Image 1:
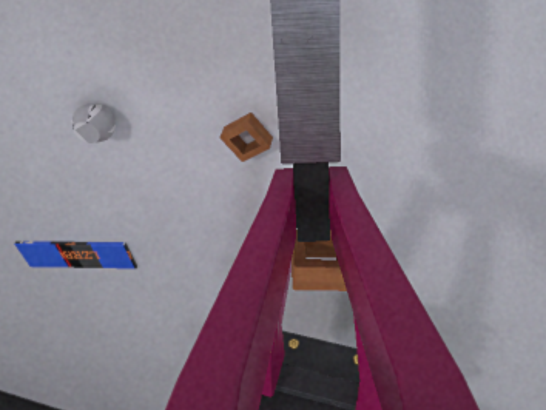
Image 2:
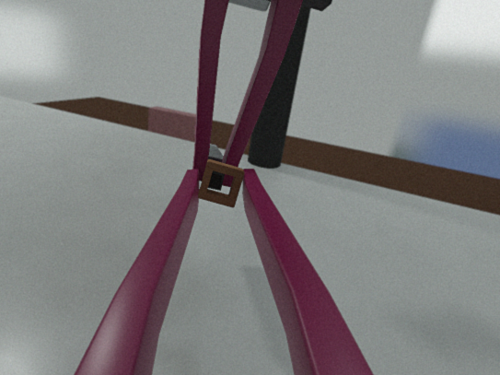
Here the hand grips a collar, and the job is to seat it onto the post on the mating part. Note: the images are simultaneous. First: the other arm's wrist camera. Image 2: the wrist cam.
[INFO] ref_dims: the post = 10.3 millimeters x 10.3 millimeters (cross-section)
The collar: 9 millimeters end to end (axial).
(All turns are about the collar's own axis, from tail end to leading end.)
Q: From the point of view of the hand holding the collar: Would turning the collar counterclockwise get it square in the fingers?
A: yes
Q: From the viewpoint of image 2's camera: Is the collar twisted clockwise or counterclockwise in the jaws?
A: clockwise
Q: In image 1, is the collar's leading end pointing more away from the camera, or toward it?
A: toward
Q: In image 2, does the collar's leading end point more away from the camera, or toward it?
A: away
